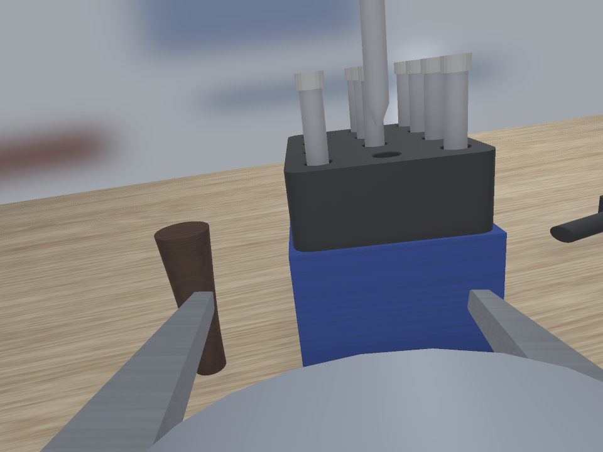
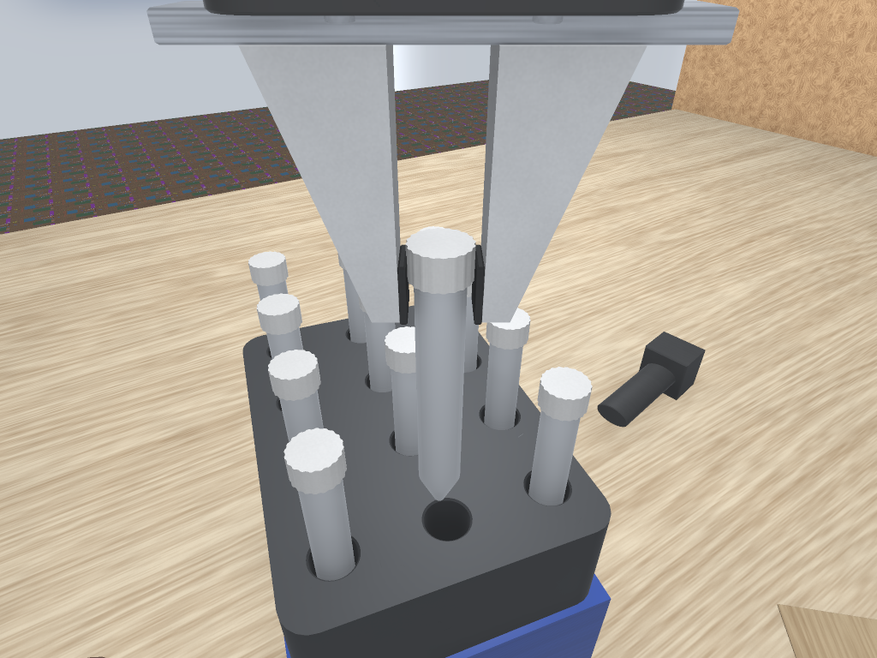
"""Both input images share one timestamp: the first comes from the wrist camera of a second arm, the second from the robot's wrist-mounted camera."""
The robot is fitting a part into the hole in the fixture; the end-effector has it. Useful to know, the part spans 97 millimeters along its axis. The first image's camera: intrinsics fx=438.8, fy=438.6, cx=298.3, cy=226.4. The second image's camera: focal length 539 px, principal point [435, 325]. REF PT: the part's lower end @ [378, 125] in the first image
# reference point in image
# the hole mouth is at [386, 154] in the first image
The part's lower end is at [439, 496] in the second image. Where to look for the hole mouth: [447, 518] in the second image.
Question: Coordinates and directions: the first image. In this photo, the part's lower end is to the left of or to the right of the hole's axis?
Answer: Left

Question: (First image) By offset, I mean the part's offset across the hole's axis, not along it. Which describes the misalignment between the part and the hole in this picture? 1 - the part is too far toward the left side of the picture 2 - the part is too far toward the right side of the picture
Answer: 1

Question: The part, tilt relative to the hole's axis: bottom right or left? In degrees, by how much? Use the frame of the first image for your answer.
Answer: 0 deg

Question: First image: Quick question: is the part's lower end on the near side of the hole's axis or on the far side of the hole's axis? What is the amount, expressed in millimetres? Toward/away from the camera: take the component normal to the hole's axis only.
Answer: 4.0 mm to the near side

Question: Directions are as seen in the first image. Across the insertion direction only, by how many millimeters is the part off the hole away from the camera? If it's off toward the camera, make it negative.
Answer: -4.0 mm

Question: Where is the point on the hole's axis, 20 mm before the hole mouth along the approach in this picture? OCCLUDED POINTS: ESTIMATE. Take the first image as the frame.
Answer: [384, 122]

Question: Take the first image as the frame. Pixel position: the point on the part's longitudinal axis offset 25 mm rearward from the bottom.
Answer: [376, 82]

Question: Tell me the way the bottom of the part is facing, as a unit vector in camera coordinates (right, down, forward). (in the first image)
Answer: [0.11, 0.94, 0.32]

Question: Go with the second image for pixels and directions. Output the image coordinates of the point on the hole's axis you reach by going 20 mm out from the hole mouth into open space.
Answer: [447, 483]

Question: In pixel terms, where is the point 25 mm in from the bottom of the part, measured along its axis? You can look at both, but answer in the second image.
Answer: [439, 446]

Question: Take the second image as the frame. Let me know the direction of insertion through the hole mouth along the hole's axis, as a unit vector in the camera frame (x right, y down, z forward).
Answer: [0.00, 0.83, 0.56]

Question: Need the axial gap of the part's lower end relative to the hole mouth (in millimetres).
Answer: 18.8

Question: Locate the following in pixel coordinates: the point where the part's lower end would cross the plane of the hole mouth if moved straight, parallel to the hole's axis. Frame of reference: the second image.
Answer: [439, 529]

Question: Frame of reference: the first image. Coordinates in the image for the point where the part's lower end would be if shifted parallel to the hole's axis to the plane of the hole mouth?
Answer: [380, 156]
